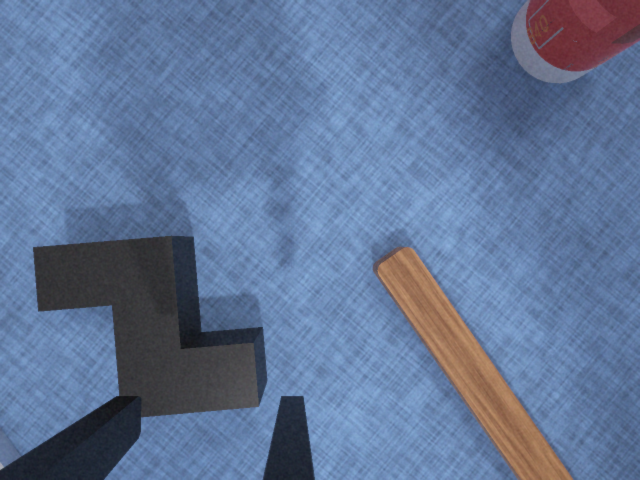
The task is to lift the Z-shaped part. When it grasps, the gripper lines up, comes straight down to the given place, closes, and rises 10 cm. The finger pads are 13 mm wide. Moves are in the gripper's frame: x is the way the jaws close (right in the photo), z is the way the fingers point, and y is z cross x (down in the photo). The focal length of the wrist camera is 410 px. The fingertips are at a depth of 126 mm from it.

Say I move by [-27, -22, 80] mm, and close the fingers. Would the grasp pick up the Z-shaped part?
No
